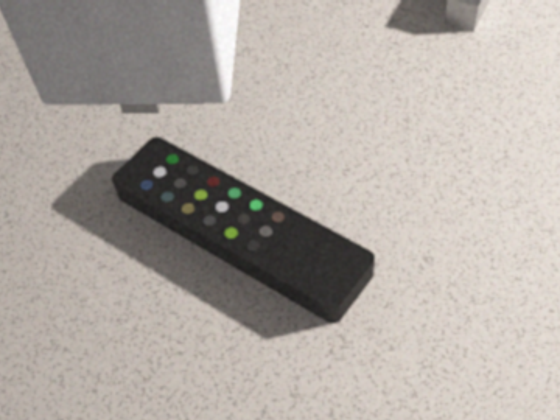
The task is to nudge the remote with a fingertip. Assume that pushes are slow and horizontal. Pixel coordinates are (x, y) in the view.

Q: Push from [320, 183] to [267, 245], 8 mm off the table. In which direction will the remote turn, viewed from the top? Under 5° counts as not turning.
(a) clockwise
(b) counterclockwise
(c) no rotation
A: a
